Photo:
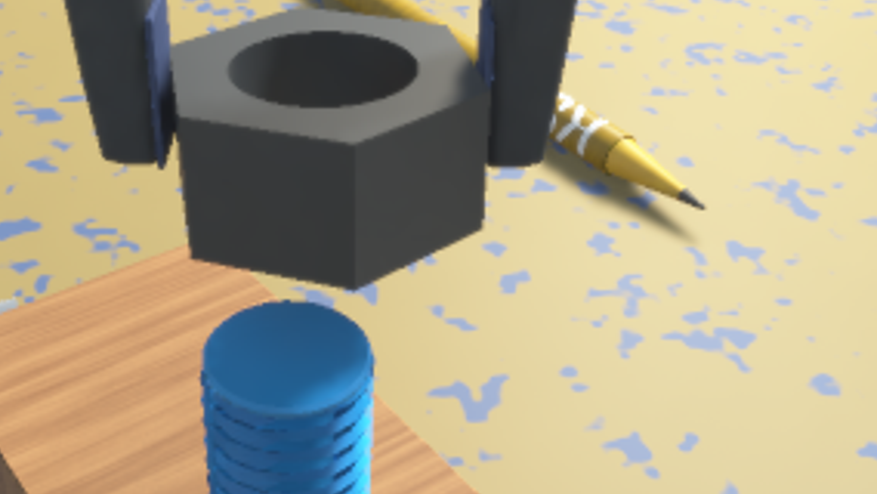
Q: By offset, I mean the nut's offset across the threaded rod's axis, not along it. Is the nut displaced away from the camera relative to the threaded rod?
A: Yes
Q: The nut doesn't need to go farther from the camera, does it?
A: No, it doesn't.
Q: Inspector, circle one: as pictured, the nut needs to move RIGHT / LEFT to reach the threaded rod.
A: Left
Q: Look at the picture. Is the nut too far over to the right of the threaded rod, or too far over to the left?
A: right
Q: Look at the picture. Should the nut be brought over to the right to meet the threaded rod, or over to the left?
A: left
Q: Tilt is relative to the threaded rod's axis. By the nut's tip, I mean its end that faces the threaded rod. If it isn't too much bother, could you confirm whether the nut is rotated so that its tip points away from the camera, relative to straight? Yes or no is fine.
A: No
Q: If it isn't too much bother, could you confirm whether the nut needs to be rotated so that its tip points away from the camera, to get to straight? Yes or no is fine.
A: Yes
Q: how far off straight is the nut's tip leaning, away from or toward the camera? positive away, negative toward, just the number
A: -5°
